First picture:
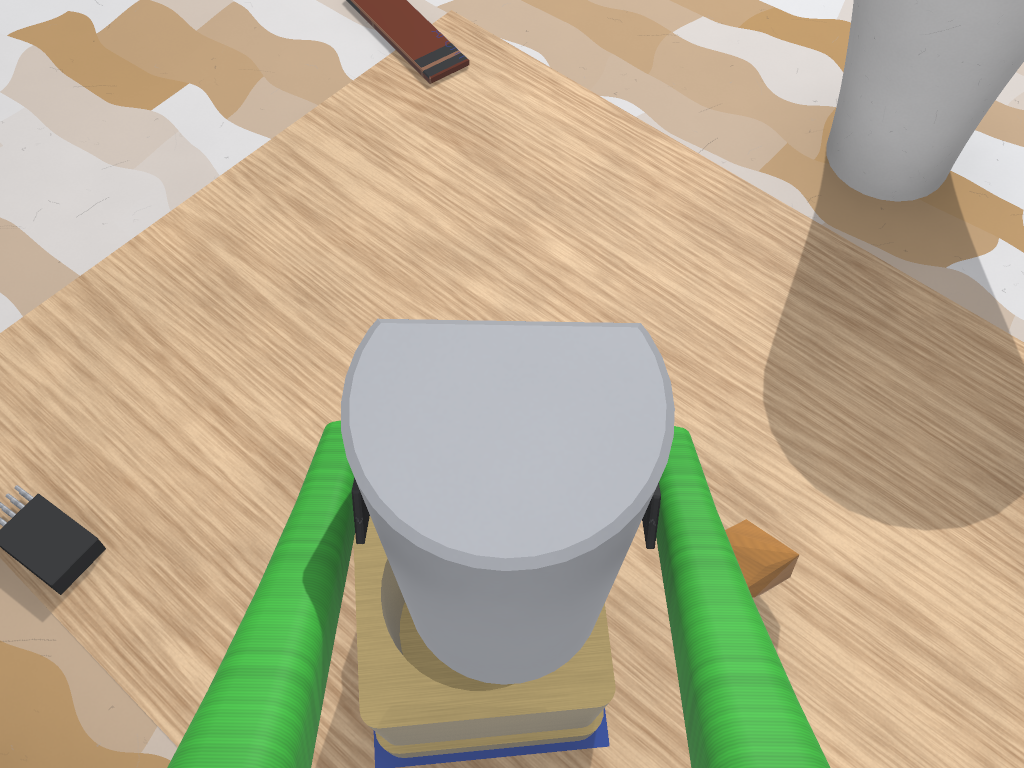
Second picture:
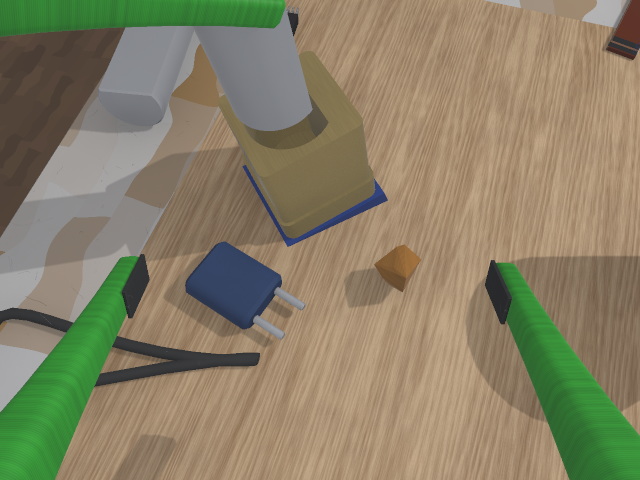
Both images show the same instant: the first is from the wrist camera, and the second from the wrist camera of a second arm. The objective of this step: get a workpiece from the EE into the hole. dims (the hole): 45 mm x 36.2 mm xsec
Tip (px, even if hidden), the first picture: (504, 584)
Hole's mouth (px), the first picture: (479, 589)
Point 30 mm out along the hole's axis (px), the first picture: (476, 557)
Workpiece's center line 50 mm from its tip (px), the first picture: (506, 517)
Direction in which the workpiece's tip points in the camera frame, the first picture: [-0.01, 0.40, 0.92]
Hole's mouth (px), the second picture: (287, 110)
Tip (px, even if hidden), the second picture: (275, 94)
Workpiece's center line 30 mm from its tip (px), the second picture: (258, 46)
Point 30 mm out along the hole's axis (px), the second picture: (273, 68)
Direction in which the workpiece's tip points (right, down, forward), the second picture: [0.15, 0.40, 0.90]
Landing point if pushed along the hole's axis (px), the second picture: (285, 121)
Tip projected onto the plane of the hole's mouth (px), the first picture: (504, 603)
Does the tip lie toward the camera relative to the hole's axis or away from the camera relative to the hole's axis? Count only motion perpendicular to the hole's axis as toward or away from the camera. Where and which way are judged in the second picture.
Toward
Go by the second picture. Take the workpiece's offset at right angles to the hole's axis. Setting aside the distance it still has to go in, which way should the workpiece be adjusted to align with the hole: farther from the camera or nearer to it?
Farther
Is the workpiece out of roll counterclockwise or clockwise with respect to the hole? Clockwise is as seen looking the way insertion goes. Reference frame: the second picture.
Clockwise
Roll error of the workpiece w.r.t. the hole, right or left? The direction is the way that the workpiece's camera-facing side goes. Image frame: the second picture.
Left
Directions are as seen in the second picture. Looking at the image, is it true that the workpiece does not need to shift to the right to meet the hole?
No
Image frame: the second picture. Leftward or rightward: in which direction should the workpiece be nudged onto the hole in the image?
Rightward
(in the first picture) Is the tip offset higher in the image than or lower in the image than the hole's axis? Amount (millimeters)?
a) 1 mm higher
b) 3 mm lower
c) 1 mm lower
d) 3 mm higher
b
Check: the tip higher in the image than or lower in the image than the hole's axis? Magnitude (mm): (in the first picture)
Lower, 3 mm
